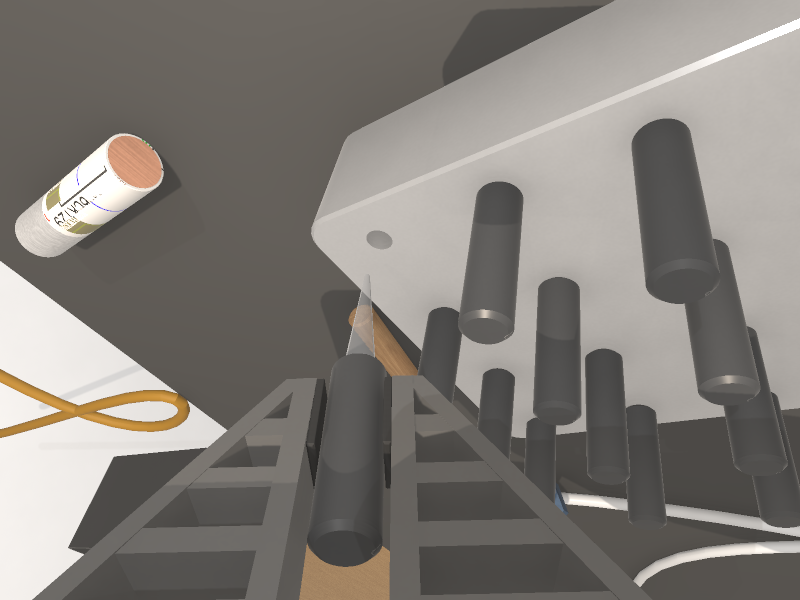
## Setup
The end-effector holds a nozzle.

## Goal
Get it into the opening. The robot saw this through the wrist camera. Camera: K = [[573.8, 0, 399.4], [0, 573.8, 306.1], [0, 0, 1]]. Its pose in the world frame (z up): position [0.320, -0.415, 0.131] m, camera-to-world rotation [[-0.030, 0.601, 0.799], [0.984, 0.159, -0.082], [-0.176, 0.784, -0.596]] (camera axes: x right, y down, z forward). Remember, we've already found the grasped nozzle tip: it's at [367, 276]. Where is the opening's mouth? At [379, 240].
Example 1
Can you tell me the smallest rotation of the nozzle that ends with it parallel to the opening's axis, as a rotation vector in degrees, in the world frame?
[9, 19, 0]

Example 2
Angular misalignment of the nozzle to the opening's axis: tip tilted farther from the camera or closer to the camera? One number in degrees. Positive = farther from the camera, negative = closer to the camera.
21

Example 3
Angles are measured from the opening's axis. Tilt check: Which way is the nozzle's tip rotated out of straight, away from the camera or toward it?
The tip is rotated 21° away from the camera.

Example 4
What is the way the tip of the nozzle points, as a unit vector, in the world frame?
[0.33, -0.16, -0.93]

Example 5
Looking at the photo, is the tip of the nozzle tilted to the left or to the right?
To the left.

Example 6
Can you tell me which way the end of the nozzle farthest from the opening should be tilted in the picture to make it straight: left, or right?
Left

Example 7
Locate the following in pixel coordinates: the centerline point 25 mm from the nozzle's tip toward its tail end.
[361, 341]

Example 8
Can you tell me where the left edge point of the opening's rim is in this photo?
[366, 236]

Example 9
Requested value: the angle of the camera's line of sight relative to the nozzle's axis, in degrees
31

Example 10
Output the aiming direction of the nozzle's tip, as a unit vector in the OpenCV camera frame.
[0.00, -0.56, 0.83]

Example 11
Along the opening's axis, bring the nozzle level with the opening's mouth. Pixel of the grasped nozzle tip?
[377, 238]
